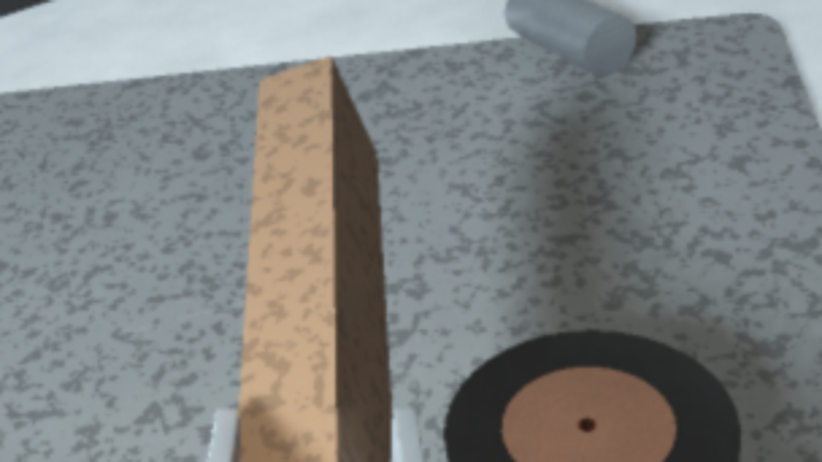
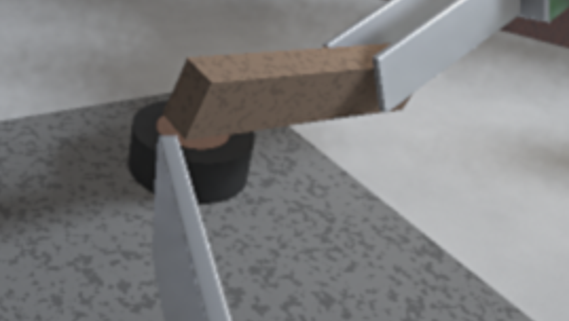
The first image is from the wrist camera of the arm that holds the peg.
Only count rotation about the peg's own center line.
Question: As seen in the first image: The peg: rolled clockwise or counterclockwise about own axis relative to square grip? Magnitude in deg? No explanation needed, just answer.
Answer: Counterclockwise, 22 deg

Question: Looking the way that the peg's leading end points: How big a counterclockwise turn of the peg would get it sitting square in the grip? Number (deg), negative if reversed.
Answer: -22

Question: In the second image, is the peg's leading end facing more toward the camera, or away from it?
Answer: Toward

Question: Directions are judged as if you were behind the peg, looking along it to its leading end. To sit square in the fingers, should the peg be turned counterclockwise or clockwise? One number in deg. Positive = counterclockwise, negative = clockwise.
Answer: -22
